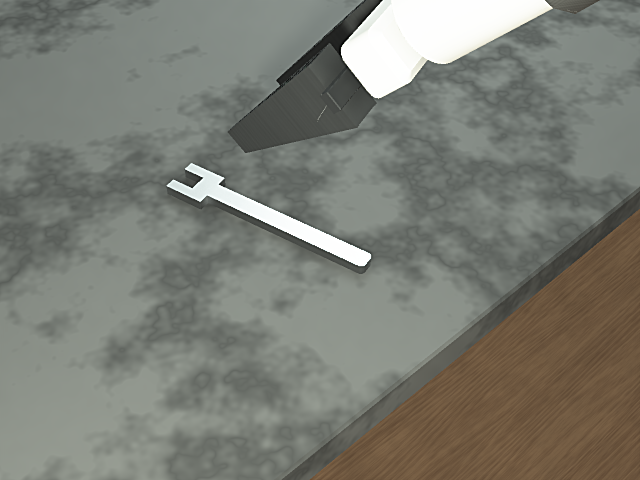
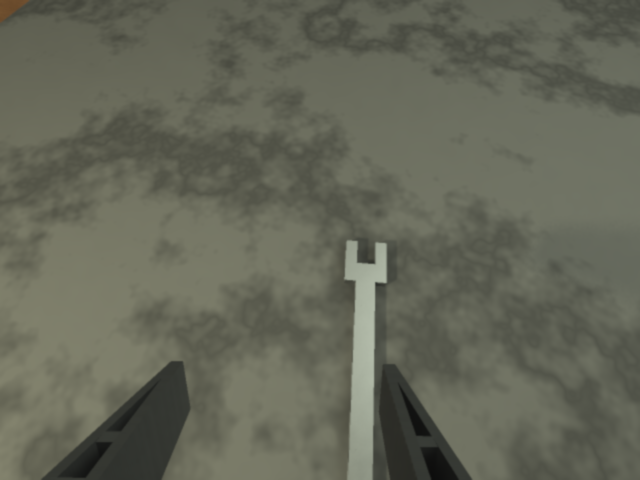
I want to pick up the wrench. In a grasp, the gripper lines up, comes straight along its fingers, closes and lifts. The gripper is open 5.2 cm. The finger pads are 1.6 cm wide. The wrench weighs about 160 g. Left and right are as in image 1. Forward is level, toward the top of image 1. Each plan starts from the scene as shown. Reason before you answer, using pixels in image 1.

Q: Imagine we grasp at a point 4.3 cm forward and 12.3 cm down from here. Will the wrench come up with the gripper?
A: Open fingertips: [253, 234] and [290, 189]
Their height above the table: 1.3 cm
Way in: clear.
The fingers overlap it by 0.1 cm from their tips.
They meet a corner or a slope.
That's too steep for friction to hold.
Answer: No.

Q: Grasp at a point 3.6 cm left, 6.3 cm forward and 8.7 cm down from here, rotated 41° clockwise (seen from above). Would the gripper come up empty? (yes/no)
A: Open fingertips: [184, 163] and [255, 146]
Their height above the table: 5.0 cm
Way in: clear.
Between the pads: nothing. They close 5.1 cm short of it.
Answer: yes

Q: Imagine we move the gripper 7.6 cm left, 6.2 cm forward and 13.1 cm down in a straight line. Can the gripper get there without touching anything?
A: Path of the gripper's tip: [262, 114] to [170, 200]
Height above the table: 13.6 cm to 0.6 cm
After 15.4 cm, a finger hits the wrench at [201, 182].
Answer: No.

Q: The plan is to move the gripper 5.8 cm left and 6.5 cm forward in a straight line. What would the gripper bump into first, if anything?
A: Path of the gripper's tip: [262, 114] to [176, 49]
Height above the table: 13.6 cm to 13.6 cm
Nothing is in the way.
Answer: Nothing

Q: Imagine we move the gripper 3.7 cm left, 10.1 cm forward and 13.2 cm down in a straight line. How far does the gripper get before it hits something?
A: Path of the gripper's tip: [262, 114] to [226, 166]
Height above the table: 13.6 cm to 0.4 cm
After 15.8 cm, a finger hits the wrench at [217, 192].
Answer: About 15.8 cm

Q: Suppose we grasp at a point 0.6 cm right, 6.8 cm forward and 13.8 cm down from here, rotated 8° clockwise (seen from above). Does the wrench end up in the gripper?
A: Open fingertips: [260, 222] and [303, 183]
Their height above the table: -0.1 cm
Way in: a finger hits the wrench at [282, 225].
Answer: No.
